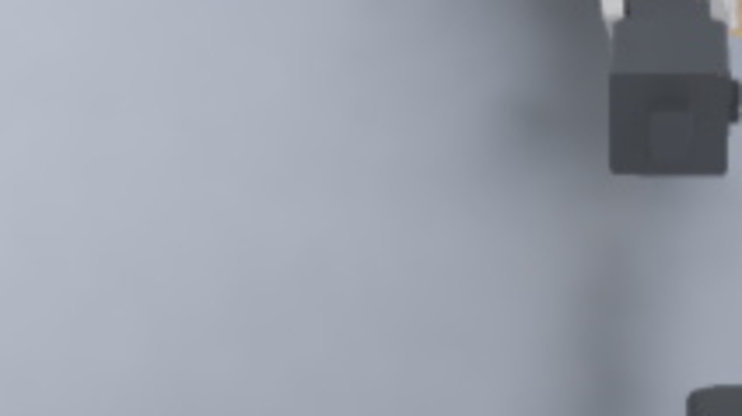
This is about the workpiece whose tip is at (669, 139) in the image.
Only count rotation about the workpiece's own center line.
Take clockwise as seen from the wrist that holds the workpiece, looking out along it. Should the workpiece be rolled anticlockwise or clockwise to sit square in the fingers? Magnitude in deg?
clockwise, 16 degrees

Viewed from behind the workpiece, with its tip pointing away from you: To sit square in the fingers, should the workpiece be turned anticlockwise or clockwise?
clockwise

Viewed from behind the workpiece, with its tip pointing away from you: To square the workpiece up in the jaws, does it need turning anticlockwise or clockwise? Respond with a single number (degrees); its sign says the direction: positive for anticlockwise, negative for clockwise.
-16

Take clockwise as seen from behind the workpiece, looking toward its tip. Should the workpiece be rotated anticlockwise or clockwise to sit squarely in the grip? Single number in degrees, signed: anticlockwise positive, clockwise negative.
-16
